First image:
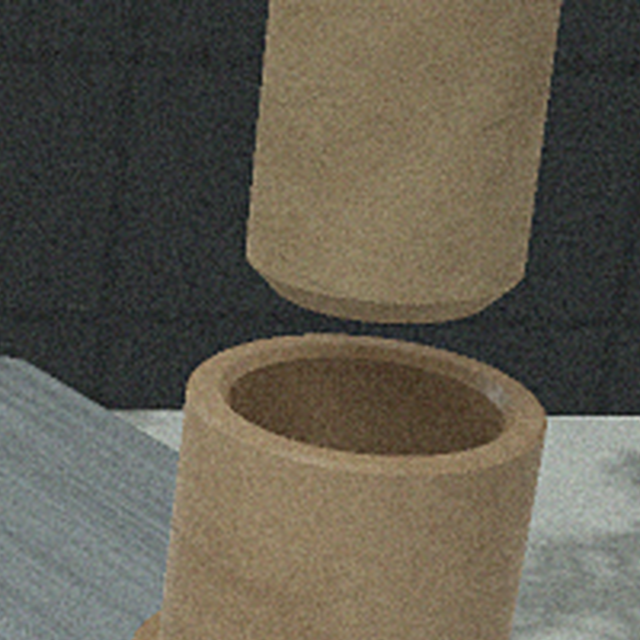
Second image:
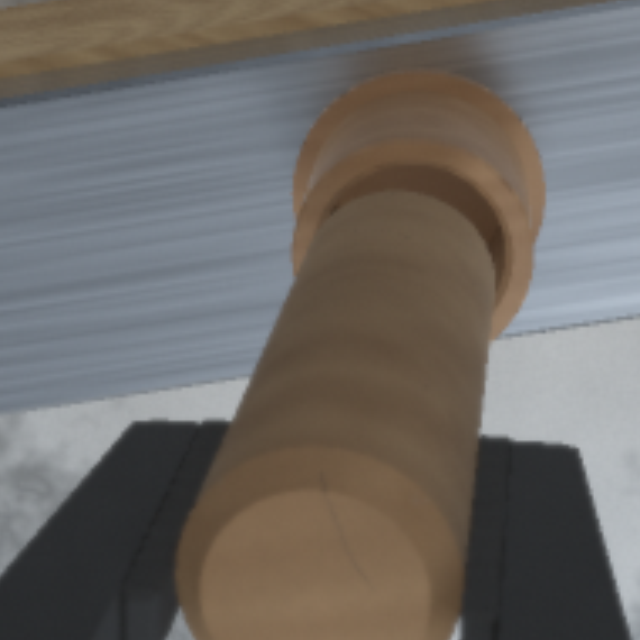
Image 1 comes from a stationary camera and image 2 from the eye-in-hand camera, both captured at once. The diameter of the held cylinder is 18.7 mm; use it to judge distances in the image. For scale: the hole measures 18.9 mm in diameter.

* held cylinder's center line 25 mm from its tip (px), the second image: [373, 378]

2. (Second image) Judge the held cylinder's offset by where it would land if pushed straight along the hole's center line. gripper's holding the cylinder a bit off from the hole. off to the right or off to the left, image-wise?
to the left

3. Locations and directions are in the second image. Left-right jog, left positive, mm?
-1 mm
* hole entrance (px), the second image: [412, 256]
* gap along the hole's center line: 7 mm
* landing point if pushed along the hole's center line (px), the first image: [366, 392]
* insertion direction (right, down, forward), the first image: [-0.04, 0.85, 0.52]
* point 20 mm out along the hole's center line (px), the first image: [407, 112]
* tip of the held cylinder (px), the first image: [381, 289]
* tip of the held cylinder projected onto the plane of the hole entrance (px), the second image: [403, 251]
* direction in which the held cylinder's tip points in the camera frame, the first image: [-0.02, 0.88, 0.48]
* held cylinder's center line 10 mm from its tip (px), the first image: [397, 143]
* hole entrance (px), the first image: [366, 398]

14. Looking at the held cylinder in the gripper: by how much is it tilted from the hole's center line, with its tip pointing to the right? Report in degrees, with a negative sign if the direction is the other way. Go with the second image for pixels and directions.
2.8

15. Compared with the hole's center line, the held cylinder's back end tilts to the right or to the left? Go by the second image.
left
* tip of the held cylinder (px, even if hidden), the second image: [400, 276]
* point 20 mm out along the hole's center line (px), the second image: [405, 329]

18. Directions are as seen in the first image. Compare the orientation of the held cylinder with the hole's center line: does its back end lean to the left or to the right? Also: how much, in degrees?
1.5 degrees left
